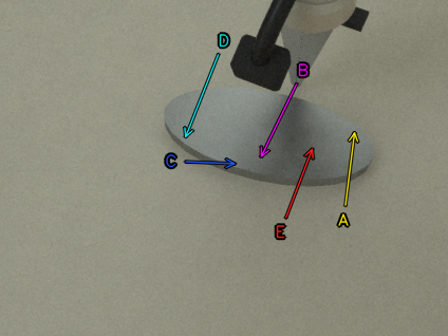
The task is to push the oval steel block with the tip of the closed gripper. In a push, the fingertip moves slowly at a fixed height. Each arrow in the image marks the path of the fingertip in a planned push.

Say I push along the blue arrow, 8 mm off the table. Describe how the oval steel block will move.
It slides along with almost no turn.
